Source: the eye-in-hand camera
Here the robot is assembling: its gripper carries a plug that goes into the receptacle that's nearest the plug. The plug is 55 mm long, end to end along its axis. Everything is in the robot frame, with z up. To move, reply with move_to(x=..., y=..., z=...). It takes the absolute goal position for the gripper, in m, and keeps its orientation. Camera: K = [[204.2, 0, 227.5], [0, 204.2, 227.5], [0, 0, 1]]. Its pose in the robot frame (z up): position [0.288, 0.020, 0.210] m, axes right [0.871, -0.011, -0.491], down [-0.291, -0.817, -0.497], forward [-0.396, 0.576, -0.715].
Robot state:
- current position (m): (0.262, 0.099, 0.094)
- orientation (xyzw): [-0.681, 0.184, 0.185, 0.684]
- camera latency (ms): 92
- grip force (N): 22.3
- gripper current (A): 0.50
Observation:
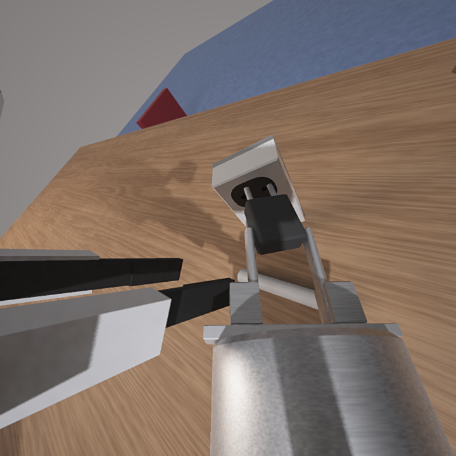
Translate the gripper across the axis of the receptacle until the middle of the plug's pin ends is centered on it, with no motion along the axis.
move_to(x=0.255, y=0.099, z=0.085)
